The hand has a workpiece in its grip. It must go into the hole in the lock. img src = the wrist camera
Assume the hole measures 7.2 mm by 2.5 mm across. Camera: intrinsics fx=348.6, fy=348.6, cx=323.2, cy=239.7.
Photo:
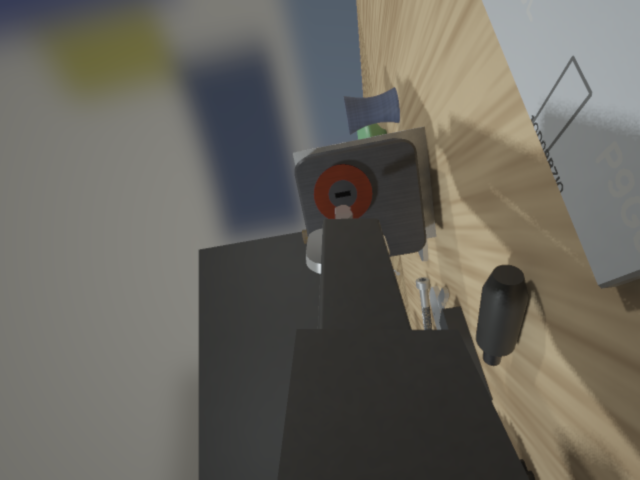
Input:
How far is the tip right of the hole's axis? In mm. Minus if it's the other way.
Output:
0.3
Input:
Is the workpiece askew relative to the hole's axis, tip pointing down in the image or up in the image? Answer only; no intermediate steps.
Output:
up
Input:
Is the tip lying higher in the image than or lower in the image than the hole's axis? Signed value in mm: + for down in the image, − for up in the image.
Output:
3.2
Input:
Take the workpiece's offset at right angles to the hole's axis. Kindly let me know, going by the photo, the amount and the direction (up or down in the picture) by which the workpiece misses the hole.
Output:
Down, 3.2 mm
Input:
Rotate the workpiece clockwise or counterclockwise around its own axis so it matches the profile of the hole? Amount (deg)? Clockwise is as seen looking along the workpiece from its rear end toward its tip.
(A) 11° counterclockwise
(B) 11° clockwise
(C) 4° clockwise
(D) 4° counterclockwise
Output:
A
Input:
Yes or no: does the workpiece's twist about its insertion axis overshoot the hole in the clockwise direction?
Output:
Yes
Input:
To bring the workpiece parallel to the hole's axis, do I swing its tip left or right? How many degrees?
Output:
2° right
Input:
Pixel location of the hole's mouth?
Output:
(342, 194)
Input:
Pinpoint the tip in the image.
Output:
(343, 207)
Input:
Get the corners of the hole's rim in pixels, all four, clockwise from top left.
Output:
(334, 193), (350, 190), (351, 195), (335, 198)
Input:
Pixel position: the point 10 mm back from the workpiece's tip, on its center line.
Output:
(344, 217)
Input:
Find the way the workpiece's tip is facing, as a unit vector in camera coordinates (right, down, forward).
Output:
[0.02, -0.46, 0.89]
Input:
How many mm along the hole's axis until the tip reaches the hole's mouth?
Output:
Can't tell exactly when looking along the axis: roughly 3 to 20 mm. A side view would help.
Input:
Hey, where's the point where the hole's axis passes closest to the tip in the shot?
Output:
(342, 200)
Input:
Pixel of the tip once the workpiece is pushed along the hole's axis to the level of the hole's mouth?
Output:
(343, 201)
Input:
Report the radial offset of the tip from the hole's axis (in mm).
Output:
3.2
